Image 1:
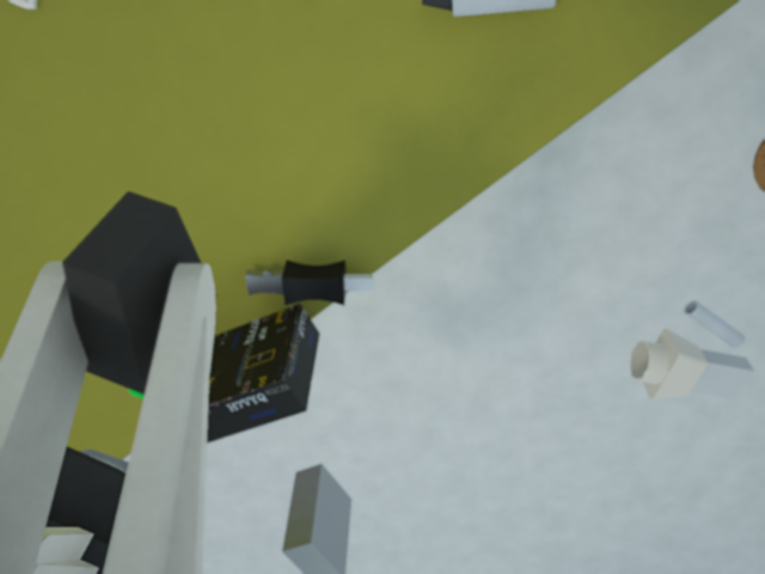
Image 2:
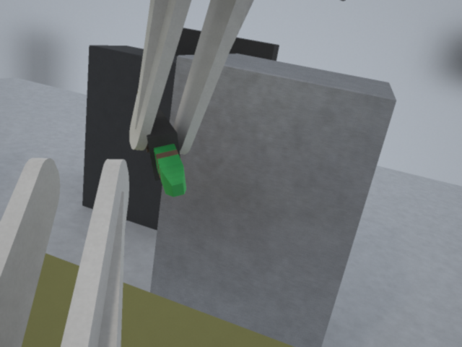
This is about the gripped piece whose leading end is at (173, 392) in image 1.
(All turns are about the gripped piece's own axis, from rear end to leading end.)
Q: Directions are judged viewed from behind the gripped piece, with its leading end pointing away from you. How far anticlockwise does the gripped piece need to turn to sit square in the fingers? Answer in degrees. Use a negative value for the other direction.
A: 23
